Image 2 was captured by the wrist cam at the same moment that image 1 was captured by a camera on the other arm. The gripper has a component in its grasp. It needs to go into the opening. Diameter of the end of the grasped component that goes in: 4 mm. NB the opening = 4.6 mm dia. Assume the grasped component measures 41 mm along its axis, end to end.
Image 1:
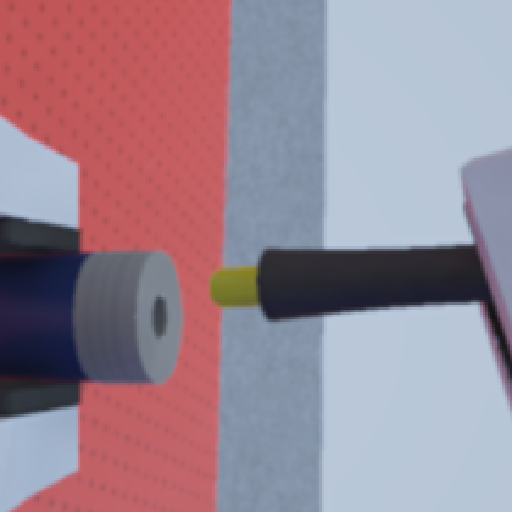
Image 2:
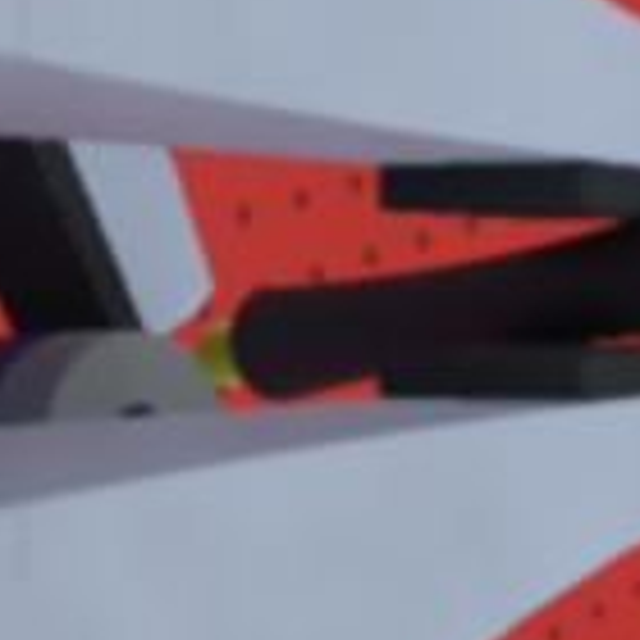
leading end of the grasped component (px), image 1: x=215, y=288
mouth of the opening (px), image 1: x=160, y=317
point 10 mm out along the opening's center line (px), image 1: x=252, y=317
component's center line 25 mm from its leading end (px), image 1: x=467, y=273
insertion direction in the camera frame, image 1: [-0.94, 0.00, 0.34]
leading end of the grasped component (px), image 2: x=216, y=355
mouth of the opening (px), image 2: x=139, y=438
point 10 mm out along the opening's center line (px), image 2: x=239, y=438
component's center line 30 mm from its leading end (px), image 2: x=557, y=293
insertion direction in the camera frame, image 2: [-0.77, 0.04, 0.63]
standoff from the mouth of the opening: 7.5 mm
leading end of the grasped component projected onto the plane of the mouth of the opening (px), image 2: x=143, y=357
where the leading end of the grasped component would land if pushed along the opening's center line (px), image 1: x=145, y=288

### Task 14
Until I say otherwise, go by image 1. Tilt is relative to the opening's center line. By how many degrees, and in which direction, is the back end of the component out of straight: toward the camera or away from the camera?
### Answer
5.0°, toward the camera

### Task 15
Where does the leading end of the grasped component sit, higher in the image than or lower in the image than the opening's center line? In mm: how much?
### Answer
higher, 2.9 mm

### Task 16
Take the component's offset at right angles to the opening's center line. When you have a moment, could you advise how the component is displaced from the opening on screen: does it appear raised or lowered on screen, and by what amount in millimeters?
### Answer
Raised, 2.9 mm

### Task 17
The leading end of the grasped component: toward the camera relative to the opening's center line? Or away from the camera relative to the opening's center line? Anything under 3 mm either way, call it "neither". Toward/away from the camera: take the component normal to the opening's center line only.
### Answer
toward

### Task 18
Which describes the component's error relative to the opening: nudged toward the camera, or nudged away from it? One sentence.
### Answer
It's nudged toward the camera.

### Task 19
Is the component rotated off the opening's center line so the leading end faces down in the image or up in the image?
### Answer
down

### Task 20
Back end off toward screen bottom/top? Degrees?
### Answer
Toward screen top, 2.5°
